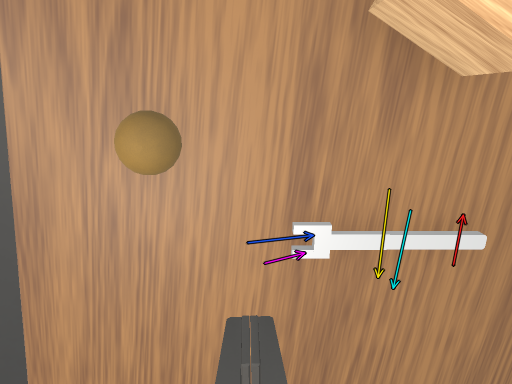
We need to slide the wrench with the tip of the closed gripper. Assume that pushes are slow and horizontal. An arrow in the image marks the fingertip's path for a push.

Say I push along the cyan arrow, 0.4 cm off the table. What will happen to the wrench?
It slides, and turns clockwise by about 40° (seen from above).
